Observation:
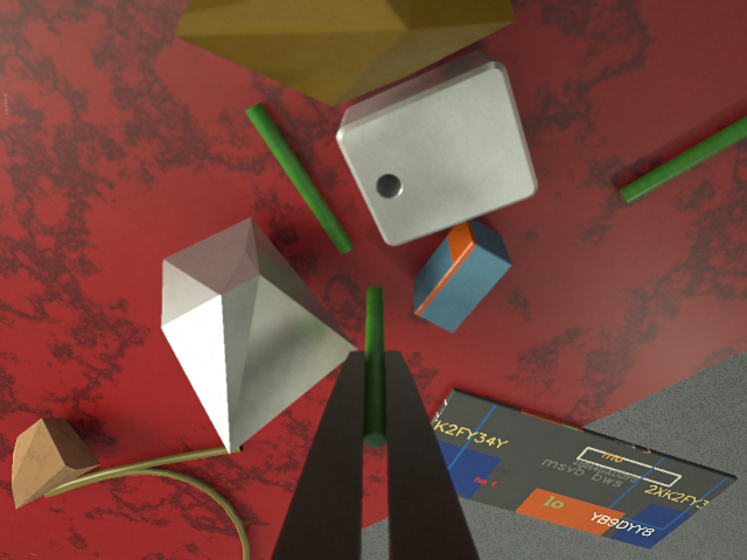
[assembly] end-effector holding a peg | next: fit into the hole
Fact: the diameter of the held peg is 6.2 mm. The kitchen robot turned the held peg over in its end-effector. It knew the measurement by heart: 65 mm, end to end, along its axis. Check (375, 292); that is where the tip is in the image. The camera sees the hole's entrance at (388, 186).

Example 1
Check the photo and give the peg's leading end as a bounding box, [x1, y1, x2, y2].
[366, 285, 383, 298]
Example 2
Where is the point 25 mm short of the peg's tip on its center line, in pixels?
(375, 338)
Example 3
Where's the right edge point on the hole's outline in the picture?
(401, 187)
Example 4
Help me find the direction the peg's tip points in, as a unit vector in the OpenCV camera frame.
[0.00, -0.58, 0.81]
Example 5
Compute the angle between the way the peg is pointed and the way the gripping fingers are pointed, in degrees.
0
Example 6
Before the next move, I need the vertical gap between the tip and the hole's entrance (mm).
0.4
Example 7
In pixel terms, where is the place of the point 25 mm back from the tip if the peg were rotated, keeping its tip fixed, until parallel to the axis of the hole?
(372, 334)
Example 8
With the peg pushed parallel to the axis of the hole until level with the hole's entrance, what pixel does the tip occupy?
(375, 291)
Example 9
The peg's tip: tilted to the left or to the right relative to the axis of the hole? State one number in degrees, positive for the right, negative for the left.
-2
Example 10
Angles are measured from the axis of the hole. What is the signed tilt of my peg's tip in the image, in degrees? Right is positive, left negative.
-2°
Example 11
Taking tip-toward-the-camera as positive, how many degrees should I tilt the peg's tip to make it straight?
-3 degrees
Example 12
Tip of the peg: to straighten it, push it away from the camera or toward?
Away
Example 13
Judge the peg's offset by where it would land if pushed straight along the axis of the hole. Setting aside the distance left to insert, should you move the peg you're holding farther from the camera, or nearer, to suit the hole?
Nearer
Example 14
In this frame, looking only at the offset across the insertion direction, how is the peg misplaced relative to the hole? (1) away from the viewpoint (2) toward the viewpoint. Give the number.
1
